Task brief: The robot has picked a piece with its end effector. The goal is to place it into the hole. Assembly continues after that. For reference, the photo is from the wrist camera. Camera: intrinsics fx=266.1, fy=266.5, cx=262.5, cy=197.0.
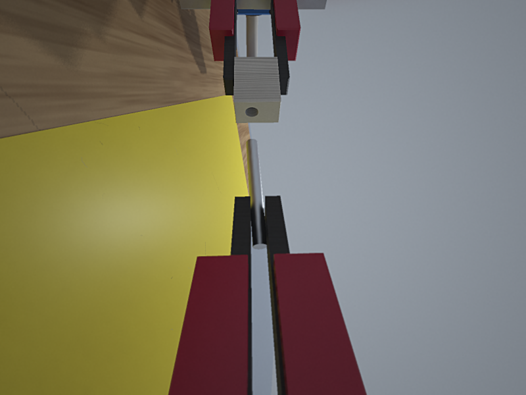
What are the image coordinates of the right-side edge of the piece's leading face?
(257, 142)
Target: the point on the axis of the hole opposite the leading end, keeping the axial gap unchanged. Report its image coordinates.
(252, 146)
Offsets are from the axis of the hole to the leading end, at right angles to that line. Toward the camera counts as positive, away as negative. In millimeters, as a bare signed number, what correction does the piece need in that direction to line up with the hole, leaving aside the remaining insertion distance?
-4
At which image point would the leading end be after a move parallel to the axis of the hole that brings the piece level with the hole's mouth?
(251, 108)
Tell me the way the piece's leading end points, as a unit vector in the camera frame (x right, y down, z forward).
[-0.08, -0.85, 0.52]
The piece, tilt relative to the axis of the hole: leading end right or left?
left
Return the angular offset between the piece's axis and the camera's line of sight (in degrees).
47 degrees
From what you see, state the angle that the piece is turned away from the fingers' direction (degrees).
23 degrees
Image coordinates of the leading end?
(251, 142)
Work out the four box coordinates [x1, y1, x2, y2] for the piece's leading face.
[246, 138, 257, 146]
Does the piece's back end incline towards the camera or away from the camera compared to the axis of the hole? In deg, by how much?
towards, 6 degrees
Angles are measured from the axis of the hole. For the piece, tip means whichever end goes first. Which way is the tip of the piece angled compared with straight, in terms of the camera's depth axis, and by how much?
Away from the camera, 6°
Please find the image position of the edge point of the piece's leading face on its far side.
(251, 146)
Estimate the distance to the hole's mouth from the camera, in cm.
18.7 cm
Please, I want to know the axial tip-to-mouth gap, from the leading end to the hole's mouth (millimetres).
28 mm
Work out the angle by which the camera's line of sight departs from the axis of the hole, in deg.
47 degrees
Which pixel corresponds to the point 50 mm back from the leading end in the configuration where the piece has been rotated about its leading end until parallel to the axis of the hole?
(253, 219)
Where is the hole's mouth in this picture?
(251, 112)
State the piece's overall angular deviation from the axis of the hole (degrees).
7 degrees
